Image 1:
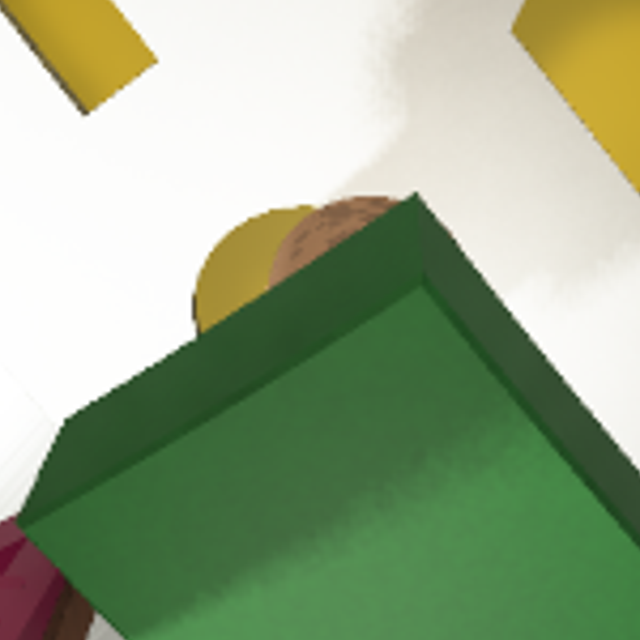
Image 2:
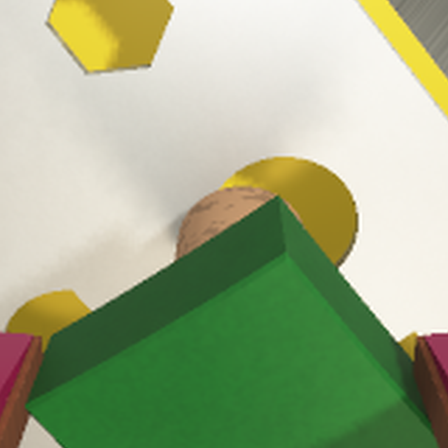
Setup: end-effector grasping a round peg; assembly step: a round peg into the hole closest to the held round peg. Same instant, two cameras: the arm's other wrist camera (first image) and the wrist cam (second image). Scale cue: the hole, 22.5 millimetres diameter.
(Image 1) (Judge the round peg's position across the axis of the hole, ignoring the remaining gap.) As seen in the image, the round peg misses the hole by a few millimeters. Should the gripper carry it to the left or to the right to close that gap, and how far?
To the left, 5.7 mm
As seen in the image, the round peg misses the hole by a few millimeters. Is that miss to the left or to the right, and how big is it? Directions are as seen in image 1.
To the right, 5.7 mm
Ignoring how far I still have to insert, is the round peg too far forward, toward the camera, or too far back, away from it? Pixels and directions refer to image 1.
It's too far forward.
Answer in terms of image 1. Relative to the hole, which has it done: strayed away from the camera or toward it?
toward
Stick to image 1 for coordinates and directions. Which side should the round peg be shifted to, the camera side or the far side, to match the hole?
The far side, 3.4 mm.
